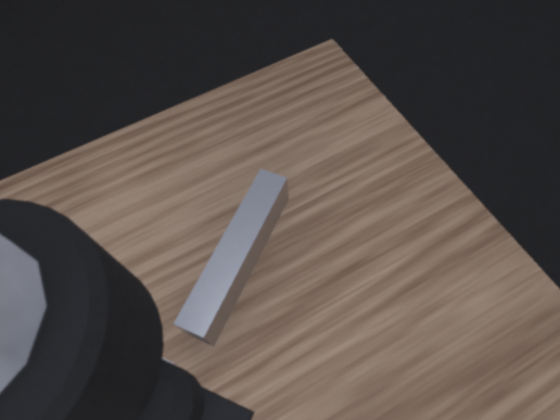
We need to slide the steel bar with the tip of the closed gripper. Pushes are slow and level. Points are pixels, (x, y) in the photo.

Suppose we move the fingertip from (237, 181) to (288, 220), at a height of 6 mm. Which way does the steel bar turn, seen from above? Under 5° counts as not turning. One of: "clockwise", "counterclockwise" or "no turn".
clockwise
